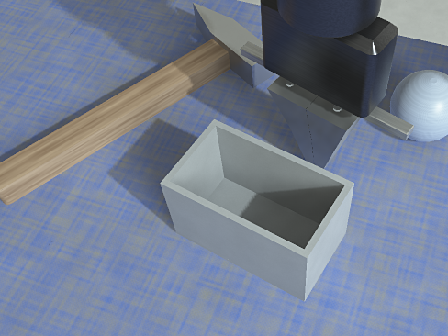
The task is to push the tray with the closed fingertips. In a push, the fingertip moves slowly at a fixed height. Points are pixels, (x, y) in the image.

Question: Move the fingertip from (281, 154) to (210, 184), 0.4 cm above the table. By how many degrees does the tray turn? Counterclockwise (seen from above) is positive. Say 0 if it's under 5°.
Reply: 29
